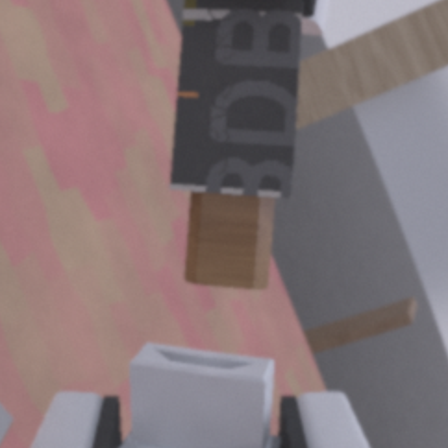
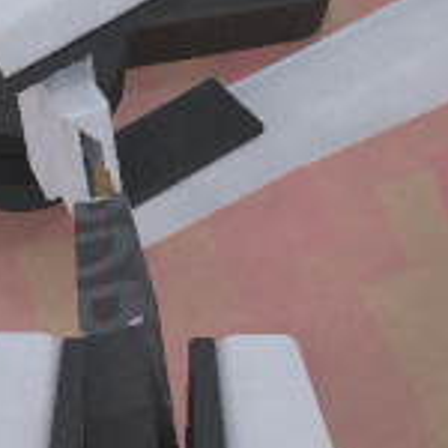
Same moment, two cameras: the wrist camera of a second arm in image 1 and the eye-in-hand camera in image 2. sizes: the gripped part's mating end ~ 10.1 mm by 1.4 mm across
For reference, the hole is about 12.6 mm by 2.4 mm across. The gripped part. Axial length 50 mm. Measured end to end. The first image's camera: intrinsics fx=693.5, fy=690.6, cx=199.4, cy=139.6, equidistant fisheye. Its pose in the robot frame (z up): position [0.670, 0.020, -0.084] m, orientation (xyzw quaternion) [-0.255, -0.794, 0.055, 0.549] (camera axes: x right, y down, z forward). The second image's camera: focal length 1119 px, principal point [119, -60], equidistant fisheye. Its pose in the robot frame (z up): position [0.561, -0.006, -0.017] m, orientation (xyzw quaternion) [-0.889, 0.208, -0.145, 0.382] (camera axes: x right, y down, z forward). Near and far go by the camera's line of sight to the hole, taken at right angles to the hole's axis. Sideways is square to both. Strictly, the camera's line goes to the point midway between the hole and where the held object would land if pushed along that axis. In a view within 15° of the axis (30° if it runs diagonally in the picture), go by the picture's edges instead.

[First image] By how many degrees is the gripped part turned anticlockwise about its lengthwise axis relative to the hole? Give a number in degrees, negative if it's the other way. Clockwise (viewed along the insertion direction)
7

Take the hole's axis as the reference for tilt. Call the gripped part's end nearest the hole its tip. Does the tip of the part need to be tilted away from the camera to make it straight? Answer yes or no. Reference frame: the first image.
yes

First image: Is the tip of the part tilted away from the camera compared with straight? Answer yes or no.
no

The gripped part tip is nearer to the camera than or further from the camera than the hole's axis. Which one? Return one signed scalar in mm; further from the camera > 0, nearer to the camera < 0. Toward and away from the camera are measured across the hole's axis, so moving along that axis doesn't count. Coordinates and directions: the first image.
0

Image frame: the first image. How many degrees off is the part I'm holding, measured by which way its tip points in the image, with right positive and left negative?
-3°

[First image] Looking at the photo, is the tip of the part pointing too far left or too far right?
It's pointing too far left.
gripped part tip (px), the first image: [224, 286]
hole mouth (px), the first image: [202, 359]
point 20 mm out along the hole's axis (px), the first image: [204, 203]
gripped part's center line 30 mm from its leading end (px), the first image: [242, 35]
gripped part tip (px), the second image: [110, 196]
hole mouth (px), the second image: [96, 172]
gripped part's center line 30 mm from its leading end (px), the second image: [128, 371]
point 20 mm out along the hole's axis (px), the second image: [149, 259]
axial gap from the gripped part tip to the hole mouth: 10 mm
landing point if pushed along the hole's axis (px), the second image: [86, 157]
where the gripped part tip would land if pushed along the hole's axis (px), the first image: [223, 359]
